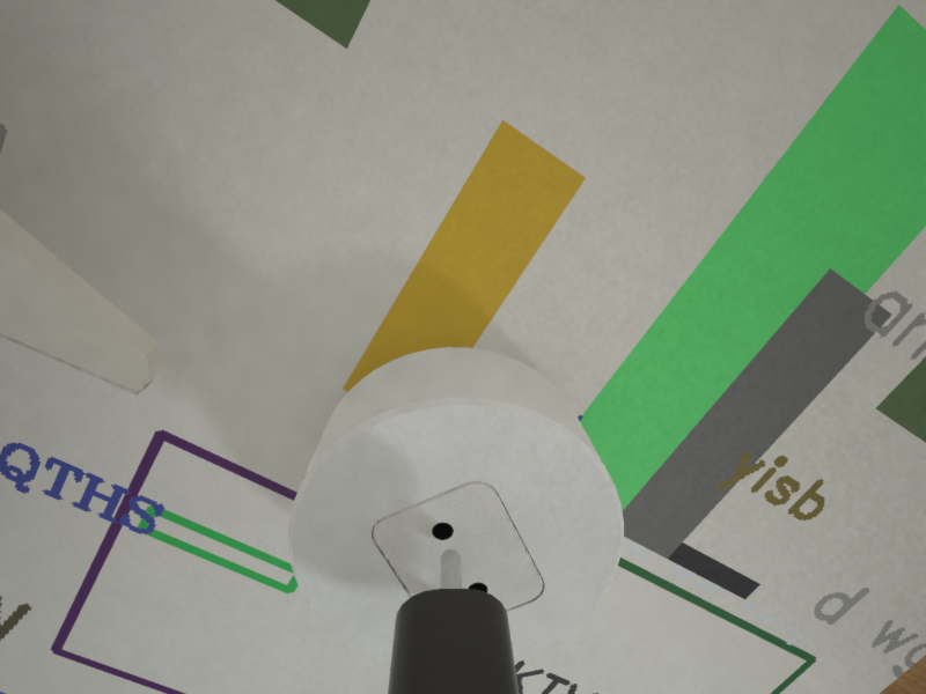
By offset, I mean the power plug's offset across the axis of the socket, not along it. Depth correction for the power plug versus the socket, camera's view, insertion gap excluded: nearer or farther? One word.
nearer

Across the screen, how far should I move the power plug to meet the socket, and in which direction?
2.6 mm to the right

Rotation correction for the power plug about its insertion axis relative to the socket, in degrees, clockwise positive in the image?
-25

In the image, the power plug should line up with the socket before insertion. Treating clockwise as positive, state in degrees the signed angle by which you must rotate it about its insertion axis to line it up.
-25°

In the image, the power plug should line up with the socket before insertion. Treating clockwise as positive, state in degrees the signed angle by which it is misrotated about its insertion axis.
+25°
